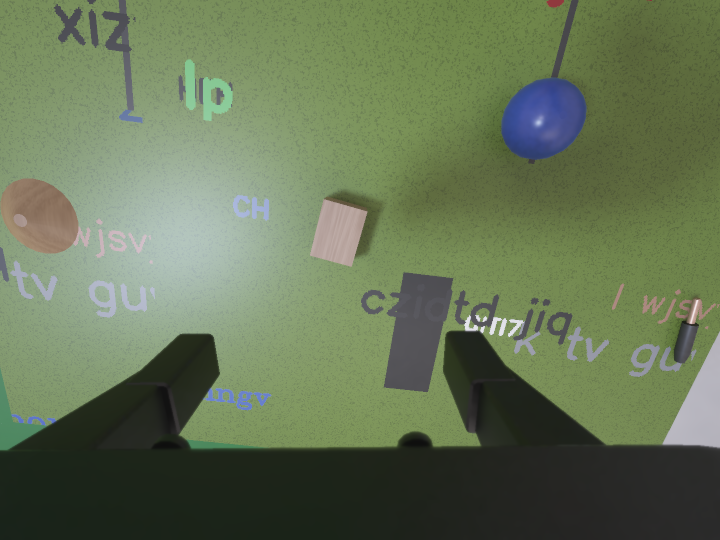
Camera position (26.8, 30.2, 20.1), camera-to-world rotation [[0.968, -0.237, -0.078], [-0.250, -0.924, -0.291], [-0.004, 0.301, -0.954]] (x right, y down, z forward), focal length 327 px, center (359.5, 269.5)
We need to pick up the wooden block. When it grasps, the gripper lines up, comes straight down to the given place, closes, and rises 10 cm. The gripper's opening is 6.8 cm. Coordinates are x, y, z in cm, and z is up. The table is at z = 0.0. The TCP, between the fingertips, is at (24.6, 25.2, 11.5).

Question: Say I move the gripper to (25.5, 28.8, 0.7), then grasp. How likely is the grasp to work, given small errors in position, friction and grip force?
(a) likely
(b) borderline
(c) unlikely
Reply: c

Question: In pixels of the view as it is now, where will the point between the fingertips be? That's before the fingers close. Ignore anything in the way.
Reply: (345, 197)
